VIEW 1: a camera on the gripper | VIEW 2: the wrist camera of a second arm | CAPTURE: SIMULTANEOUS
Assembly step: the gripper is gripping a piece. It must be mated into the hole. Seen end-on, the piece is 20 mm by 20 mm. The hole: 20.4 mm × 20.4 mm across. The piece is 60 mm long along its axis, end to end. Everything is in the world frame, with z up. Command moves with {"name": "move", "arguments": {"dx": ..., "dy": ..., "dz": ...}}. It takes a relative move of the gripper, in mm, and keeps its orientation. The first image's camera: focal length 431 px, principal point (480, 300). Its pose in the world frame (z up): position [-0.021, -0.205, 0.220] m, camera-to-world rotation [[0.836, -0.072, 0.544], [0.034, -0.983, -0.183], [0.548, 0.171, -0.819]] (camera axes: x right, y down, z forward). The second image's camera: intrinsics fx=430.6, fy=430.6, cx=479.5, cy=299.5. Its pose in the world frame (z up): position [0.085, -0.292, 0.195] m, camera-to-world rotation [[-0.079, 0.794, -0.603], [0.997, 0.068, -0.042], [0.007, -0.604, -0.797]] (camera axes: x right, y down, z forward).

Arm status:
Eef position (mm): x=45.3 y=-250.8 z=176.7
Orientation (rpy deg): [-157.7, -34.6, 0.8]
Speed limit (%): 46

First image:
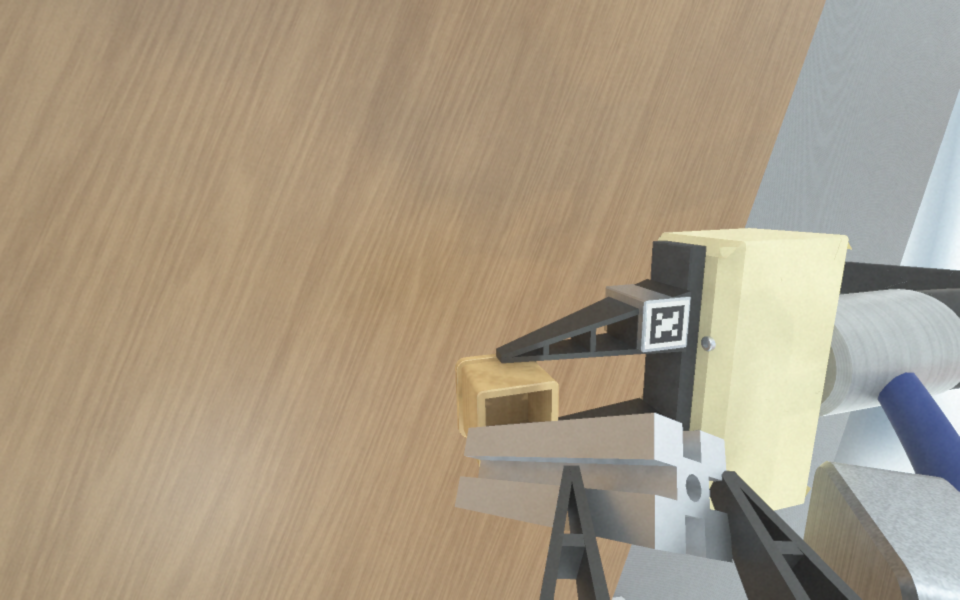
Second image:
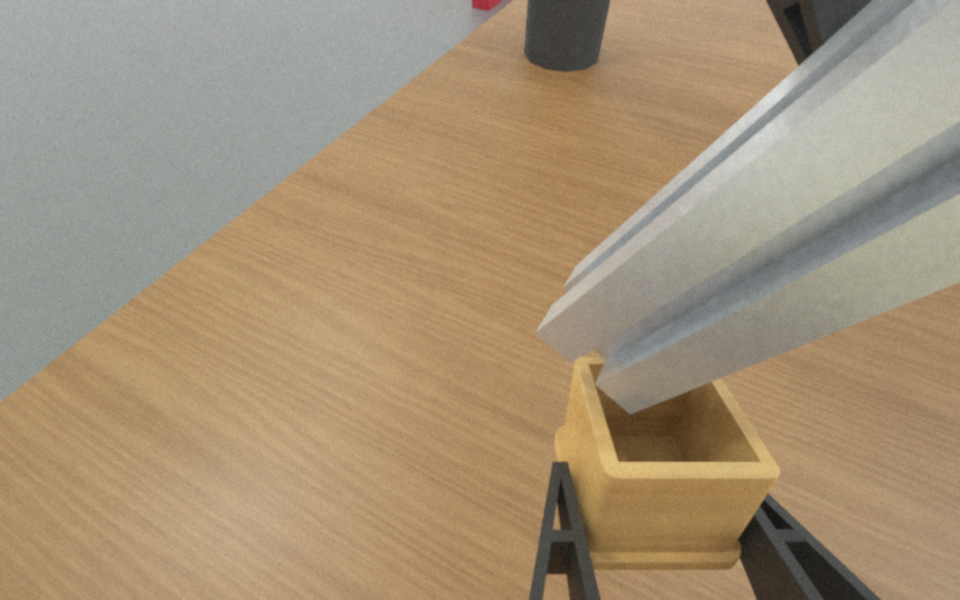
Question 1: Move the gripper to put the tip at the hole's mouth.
{"name": "move", "arguments": {"dx": 11.4, "dy": 9.8, "dz": -3.1}}
